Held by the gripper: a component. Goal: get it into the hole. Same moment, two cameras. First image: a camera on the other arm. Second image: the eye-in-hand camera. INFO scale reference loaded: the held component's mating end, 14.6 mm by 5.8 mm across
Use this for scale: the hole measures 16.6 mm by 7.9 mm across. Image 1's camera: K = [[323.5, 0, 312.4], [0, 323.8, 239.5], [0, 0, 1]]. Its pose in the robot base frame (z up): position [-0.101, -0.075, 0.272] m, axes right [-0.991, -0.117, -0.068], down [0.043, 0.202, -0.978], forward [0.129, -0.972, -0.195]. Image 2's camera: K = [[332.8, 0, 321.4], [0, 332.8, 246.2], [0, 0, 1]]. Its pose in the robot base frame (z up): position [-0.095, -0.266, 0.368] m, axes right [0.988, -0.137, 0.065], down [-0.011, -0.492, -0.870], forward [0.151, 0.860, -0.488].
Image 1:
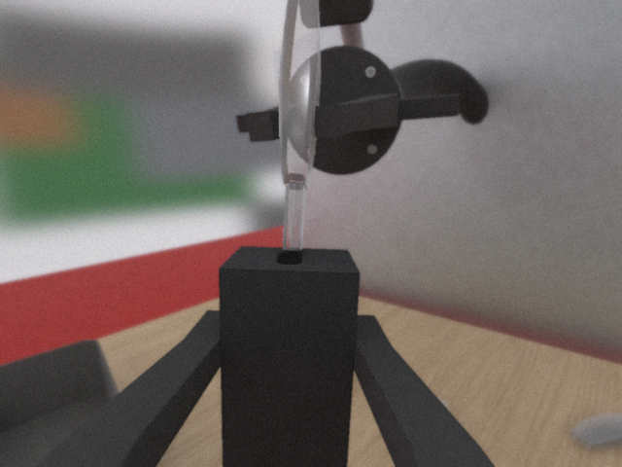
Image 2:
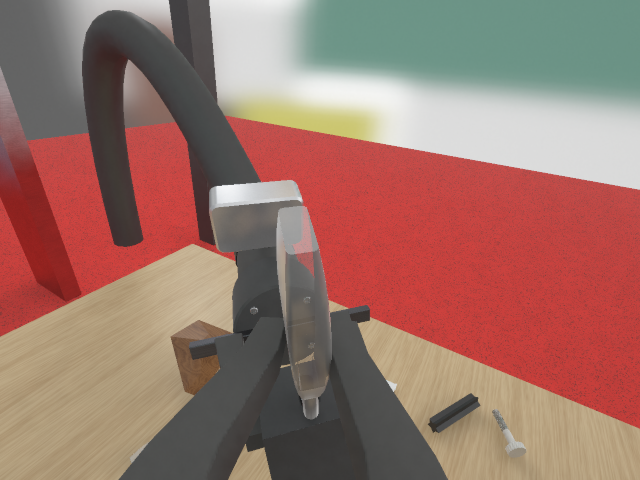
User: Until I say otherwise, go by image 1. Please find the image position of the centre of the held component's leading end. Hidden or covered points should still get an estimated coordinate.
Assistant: (292, 249)

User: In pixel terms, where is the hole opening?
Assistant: (290, 257)

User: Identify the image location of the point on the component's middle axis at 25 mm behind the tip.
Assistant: (296, 176)

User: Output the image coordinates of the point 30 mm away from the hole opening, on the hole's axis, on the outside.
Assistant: (292, 162)

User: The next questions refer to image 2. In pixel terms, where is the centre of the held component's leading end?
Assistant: (309, 401)

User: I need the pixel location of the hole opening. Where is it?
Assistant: (307, 390)

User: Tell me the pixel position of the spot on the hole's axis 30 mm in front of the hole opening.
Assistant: (302, 339)

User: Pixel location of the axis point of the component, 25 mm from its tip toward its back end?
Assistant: (307, 370)

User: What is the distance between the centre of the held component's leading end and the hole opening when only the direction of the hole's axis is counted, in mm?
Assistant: 1

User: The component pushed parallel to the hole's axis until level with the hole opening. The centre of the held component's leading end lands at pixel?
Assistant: (309, 403)

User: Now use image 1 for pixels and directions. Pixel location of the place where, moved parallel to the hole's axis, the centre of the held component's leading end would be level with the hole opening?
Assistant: (292, 253)

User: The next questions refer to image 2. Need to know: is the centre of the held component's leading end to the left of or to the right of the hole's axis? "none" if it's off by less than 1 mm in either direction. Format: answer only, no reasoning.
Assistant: none

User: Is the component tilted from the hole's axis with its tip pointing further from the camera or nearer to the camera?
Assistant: further

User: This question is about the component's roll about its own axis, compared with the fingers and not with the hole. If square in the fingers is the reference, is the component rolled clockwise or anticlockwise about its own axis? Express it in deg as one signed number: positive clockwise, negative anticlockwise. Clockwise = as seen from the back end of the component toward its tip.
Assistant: -14

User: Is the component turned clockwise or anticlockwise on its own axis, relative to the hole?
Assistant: clockwise

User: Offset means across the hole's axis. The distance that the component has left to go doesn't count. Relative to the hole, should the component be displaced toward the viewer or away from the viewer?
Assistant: Away from the viewer

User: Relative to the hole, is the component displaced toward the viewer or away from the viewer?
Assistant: Toward the viewer

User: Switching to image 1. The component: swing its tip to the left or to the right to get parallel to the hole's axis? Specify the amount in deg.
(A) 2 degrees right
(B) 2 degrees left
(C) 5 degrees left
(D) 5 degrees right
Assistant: A

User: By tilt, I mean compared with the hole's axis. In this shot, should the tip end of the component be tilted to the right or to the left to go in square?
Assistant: It should be tilted to the right.

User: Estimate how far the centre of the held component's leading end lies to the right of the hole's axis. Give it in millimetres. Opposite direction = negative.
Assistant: 1

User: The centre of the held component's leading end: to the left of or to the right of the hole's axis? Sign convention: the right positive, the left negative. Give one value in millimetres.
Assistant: 1
